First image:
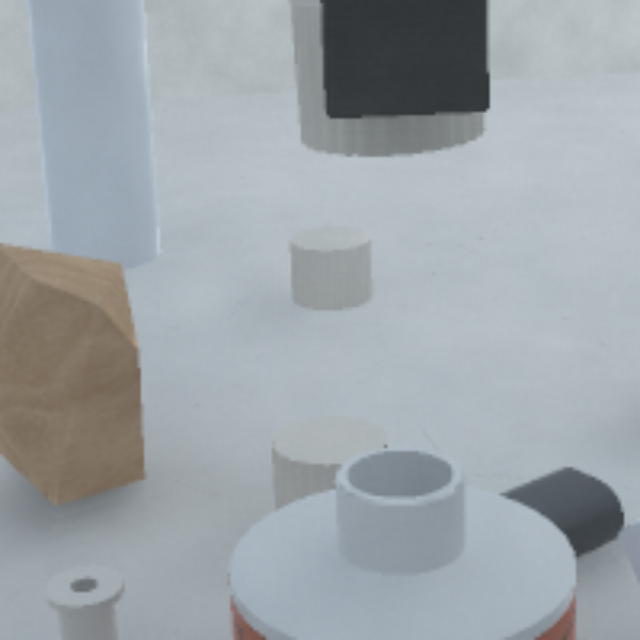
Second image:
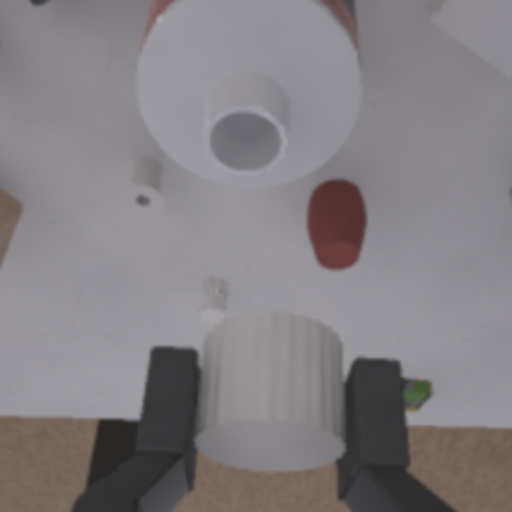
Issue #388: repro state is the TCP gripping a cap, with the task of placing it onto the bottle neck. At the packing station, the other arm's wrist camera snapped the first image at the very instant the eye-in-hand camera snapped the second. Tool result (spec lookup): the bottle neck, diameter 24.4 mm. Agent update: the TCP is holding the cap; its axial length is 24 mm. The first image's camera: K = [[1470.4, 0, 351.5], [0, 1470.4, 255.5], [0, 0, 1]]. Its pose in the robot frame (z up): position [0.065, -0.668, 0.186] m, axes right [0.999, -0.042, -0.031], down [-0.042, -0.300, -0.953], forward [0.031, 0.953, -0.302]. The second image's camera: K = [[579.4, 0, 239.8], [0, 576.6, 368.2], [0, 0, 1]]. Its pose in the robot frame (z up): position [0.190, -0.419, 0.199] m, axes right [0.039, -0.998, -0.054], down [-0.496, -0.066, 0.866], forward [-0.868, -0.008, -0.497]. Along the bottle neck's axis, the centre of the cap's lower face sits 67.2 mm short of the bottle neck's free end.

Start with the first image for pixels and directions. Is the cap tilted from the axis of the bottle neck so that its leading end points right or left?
right

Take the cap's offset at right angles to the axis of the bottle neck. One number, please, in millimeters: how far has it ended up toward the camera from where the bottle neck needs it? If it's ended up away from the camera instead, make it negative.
+9.5 mm

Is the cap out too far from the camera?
No

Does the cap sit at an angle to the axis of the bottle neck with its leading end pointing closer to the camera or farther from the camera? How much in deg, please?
0.1 degrees farther
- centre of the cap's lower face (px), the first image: (393, 134)
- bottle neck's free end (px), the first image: (399, 473)
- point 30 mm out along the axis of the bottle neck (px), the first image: (396, 323)
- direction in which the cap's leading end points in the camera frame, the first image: [0.07, 0.95, 0.30]
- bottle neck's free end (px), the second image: (245, 143)
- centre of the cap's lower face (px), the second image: (272, 348)
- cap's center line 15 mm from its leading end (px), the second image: (270, 410)
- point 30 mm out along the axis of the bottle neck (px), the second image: (239, 221)
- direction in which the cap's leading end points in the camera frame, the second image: [0.06, -0.88, 0.47]
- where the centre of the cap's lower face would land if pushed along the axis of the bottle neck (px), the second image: (278, 146)
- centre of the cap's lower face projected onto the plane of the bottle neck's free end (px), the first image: (401, 496)

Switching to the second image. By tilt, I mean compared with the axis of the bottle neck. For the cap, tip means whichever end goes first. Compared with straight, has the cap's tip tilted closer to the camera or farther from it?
Closer to the camera.

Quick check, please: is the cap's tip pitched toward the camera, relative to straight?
Yes
